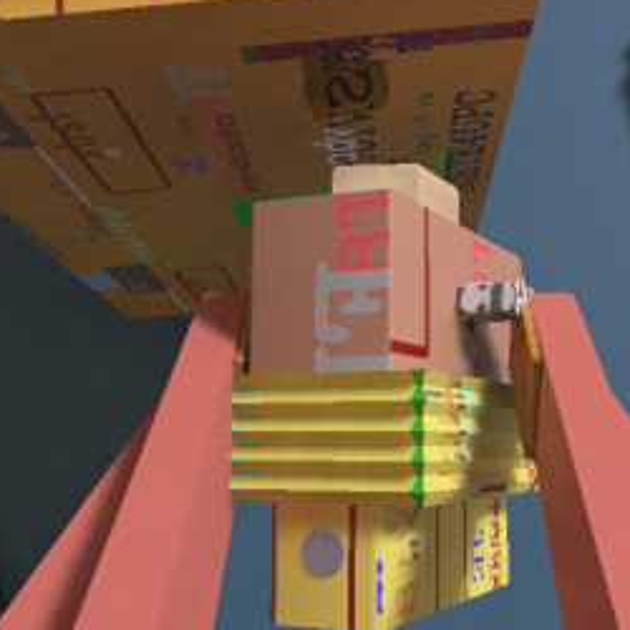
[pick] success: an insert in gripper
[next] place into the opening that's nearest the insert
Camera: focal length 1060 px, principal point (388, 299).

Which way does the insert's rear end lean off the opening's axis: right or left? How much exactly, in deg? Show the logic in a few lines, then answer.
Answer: Leading end at (403, 180)
30 mm back along its center line: (403, 465)
If it were straight, that would be at (434, 462)
The difference has a component of 30.2 px left
At about 9.83 px/mm, that's 30.2 / 9.83 = 3.1 mm
Its rear end leans asin(3.1 / 30) = 6° that way, so its leading end points right
Answer: left, 6°
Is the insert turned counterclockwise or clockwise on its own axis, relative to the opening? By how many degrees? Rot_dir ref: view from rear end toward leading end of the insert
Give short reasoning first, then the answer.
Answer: Across its leading end, its midline runs from (370, 184) to (437, 176)
Matched to the opening, that would run from (366, 180) to (439, 180)
So it's rolled about 24° counterclockwise
Answer: counterclockwise, 24°
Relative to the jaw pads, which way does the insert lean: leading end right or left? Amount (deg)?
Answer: 0°
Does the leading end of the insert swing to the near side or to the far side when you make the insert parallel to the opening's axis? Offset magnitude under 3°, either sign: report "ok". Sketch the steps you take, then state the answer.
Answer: If it were straight, the insert would be seen about 71° from end-on
It's seen about 76° from end-on
Its rear end leans 76 - 71 = 5° to the far side, so its leading end points to the near side
Answer: far side
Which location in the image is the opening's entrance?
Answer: (346, 90)
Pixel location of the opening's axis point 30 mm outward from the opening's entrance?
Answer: (372, 360)
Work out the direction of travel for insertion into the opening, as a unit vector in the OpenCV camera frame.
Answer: [-0.10, -0.97, 0.22]
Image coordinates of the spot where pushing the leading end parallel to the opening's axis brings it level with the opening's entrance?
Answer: (392, 84)
